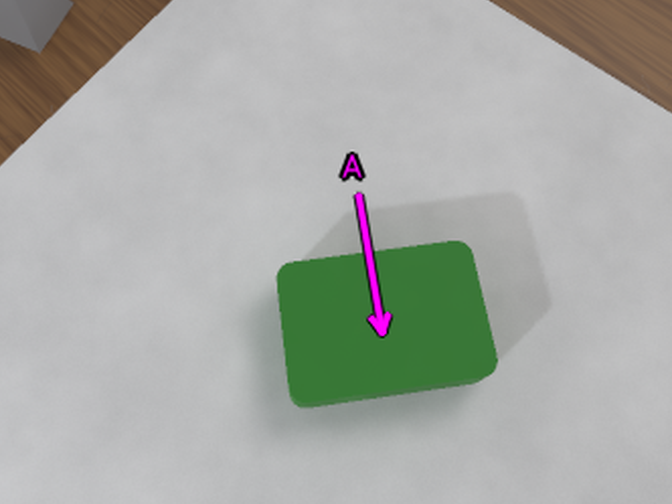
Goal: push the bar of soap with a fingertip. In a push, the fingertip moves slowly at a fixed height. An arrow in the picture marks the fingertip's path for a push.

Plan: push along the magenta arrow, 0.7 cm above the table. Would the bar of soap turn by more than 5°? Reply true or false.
false
